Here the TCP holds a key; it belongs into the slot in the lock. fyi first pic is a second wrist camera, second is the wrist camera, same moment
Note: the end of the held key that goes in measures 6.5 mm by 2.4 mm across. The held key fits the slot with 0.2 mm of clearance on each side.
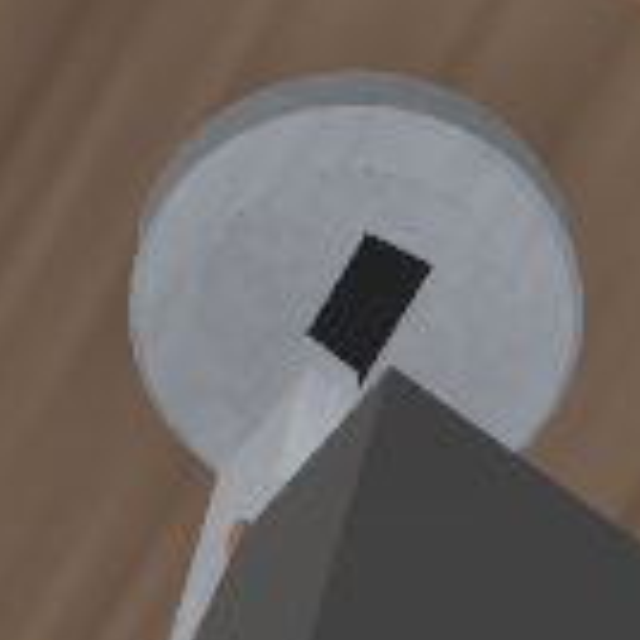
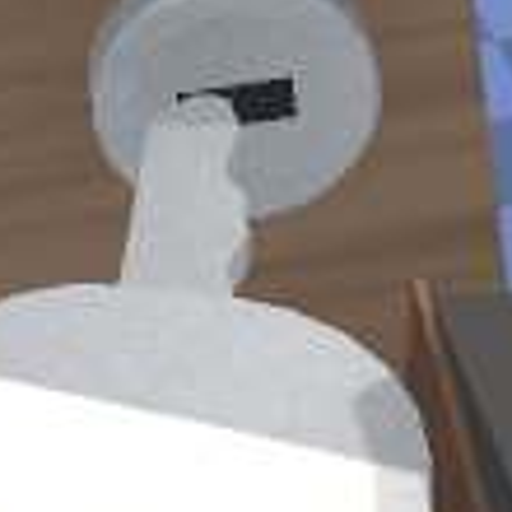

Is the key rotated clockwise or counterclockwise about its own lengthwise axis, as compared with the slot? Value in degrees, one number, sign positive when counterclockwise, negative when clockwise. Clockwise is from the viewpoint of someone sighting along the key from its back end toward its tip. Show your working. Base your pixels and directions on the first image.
Across its tip, its midline runs from (291, 349) to (341, 388)
Matched to the slot, that would run from (288, 353) to (344, 384)
So it's rolled about 10° clockwise
Final answer: -10
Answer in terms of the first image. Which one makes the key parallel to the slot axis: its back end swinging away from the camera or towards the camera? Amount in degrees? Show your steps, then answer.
If it were straight, the key would be seen about 32° from end-on
It's seen about 39° from end-on
Its back end leans 39 - 32 = 7° away from the camera, so its tip points towards the camera
Final answer: 7 degrees towards
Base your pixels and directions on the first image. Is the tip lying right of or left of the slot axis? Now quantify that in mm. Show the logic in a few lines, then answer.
Tip at (316, 368), slot at (356, 321)
Gap along the axis ≈ 1.5 mm
Pushed straight in, it lands at (316, 346)
Its miss has a component of 40.1 px left
Scale that way ≈ 26.23 px/mm
Offset = 40.1 / 26.23 = 1.5 mm
Final answer: 1.5 mm left
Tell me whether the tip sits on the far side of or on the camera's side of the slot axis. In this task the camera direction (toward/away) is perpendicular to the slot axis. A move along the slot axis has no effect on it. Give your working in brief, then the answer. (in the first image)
The first image: tip at (316, 368), slot at (356, 321)
The second image: tip at (210, 113), slot at (237, 105)
Let g be the gap along the axis, d the offset away from the first image's camera, and s the offset to the right in the first image
s ≈ -1.5 mm
In the first image it looks 1.7 mm out along the axis: 0.52 g + 0.86 d + 0.01 s = 1.7
In the second image it looks -1.6 mm across the axis (right is positive): -0.88 d + 0.47 s = -1.6
Solving: g = 1.6 mm, d = 1.0 mm
Final answer: far side
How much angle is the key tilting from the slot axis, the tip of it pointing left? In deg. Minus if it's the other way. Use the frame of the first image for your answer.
-10
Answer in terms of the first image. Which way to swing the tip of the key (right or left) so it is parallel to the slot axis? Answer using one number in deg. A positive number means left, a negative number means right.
10
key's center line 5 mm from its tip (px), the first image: (293, 460)
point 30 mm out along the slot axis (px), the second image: (310, 497)
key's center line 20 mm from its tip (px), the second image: (178, 333)
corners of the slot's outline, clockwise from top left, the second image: (176, 94), (291, 76), (297, 116), (183, 134)
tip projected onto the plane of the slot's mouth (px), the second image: (207, 98)
